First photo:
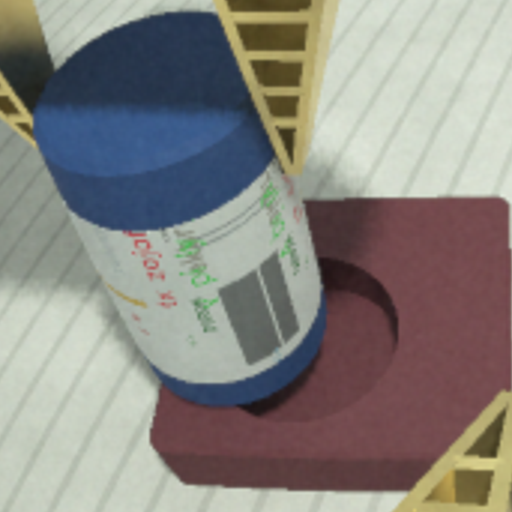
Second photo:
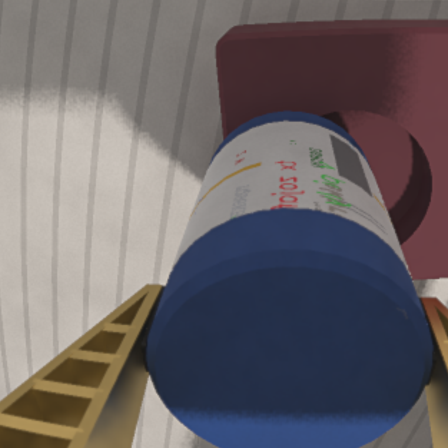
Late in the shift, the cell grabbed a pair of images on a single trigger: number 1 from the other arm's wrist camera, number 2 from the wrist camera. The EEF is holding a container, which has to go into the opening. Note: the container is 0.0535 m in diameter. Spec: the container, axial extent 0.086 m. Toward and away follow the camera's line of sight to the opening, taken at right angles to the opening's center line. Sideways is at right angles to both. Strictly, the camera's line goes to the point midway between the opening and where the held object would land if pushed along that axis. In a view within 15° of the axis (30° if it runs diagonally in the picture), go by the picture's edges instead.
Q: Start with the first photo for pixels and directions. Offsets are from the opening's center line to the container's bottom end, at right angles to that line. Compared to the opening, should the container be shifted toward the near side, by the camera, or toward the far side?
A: Toward the near side, 10.8 mm.
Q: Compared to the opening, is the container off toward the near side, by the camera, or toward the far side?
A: Toward the far side, 10.8 mm.
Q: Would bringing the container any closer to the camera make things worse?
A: No
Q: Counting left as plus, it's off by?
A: 16.1 mm
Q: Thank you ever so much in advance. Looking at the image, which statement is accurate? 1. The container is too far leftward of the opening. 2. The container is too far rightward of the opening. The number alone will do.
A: 1
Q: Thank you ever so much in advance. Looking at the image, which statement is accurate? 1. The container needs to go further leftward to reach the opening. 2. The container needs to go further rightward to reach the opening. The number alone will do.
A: 2
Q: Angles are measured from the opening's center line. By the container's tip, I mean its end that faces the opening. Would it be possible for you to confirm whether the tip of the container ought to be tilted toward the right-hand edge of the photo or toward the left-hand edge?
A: It ought to be tilted toward the right-hand edge.
